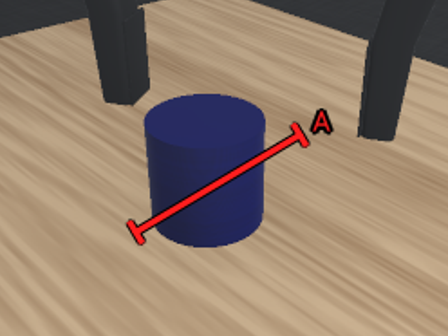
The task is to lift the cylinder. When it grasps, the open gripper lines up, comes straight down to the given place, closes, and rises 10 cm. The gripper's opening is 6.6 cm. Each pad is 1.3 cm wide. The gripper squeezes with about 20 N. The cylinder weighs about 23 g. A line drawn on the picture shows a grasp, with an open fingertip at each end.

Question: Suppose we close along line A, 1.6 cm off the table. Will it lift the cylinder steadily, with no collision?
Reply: Yes
